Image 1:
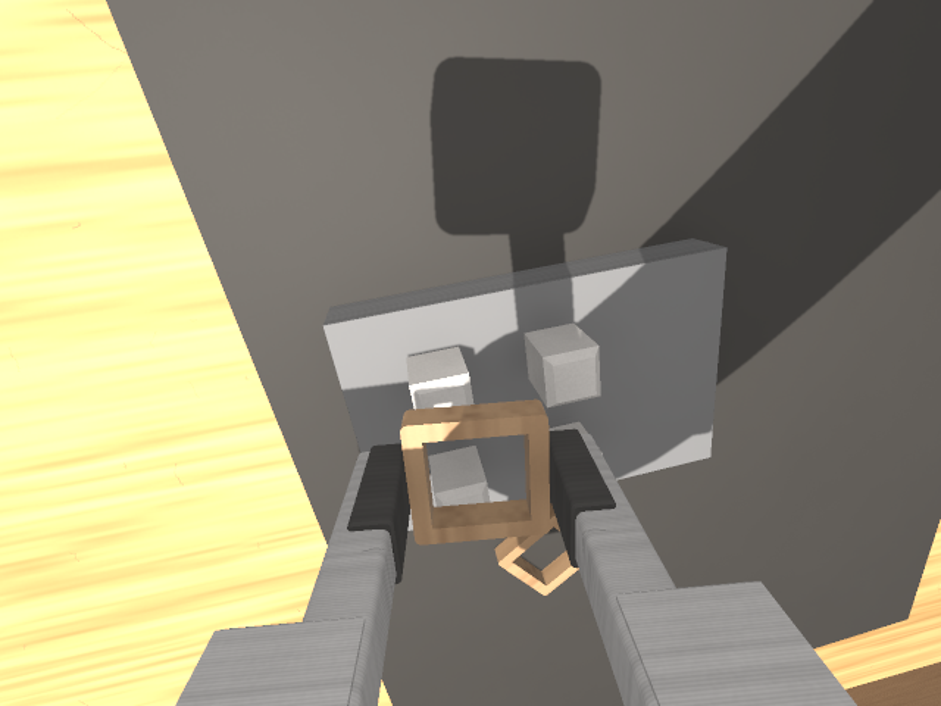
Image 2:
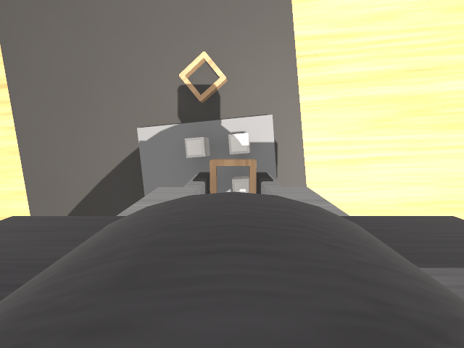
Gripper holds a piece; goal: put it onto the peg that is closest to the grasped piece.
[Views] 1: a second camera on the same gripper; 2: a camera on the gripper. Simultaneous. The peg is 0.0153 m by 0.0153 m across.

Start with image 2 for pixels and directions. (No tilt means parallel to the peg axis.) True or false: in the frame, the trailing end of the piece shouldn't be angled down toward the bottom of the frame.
True

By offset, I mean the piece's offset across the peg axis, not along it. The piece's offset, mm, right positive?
-5.4 mm

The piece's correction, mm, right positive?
5.4 mm

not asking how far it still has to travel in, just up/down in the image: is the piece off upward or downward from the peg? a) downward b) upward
b

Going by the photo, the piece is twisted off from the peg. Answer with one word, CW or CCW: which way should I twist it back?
CCW

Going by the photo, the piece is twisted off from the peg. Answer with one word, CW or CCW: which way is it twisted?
CW

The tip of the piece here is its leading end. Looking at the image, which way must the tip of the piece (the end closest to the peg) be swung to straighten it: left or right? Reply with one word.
right

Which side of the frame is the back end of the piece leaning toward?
Right
